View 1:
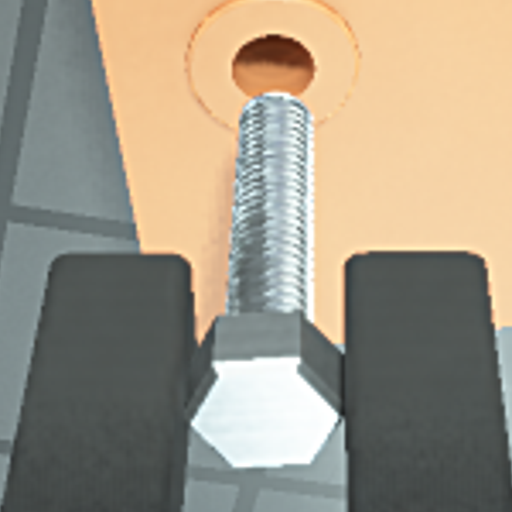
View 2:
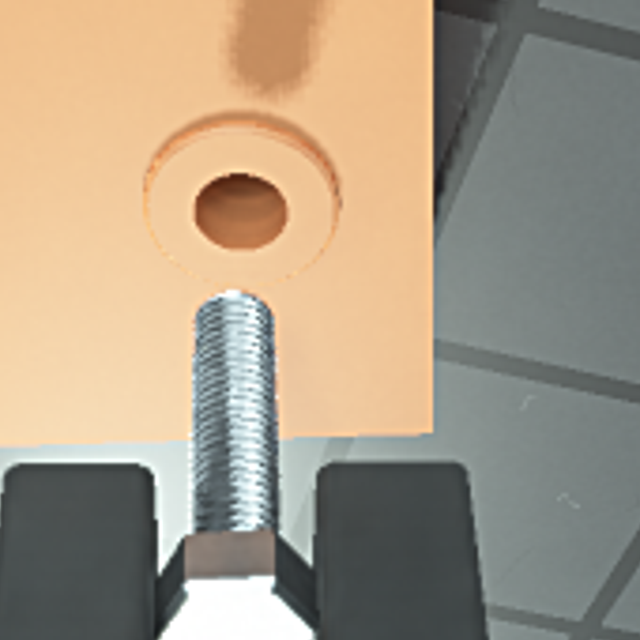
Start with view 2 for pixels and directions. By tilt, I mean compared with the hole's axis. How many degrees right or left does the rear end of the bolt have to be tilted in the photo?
3° left.
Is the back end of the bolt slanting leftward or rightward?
It slants rightward.
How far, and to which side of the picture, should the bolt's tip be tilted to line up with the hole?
3° to the right
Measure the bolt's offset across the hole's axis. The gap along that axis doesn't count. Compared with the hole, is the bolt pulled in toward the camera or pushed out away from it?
Pushed out
